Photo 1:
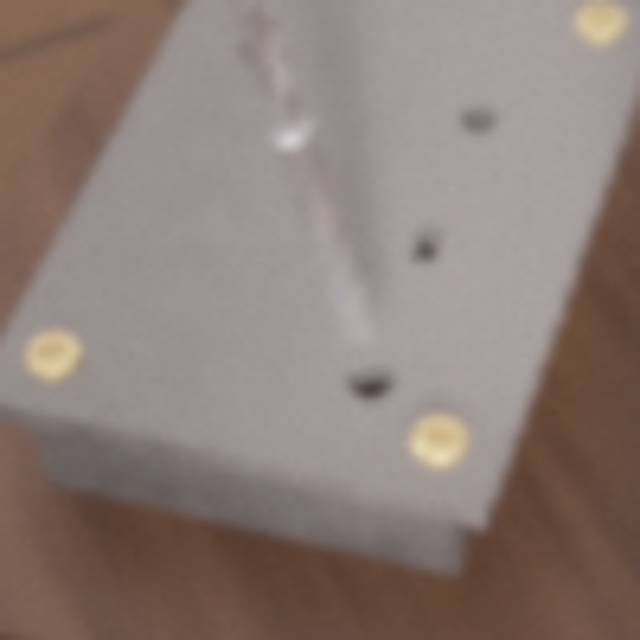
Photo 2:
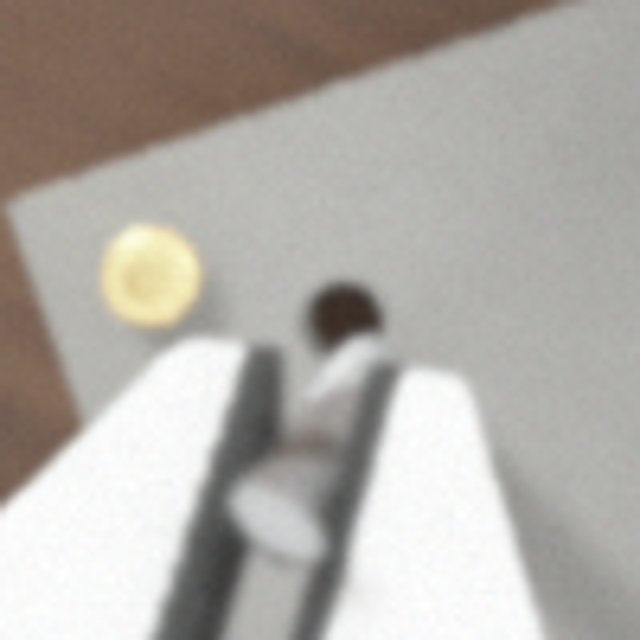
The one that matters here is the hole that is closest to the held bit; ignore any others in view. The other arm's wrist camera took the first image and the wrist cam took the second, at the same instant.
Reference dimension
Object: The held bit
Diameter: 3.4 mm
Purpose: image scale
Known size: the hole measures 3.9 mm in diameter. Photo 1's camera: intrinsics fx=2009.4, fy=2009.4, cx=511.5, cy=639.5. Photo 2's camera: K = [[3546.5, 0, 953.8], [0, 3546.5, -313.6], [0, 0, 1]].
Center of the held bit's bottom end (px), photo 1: (362, 331)
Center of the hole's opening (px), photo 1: (371, 379)
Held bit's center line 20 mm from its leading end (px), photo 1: (301, 162)
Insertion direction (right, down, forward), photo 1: [0.01, 0.54, 0.84]
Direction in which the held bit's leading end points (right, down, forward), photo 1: [0.17, 0.51, 0.85]
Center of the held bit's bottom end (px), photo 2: (370, 373)
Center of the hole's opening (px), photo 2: (342, 324)
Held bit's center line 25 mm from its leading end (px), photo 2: (335, 430)
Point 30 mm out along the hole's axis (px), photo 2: (209, 475)
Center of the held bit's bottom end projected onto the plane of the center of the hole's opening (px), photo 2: (382, 359)
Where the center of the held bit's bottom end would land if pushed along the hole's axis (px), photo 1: (365, 357)
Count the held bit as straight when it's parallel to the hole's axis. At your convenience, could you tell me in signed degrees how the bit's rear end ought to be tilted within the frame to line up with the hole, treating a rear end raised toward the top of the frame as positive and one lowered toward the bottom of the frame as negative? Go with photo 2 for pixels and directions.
-7°
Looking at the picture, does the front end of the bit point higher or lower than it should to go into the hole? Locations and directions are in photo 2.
lower
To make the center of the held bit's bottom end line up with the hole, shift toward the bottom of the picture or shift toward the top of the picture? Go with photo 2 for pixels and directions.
Up
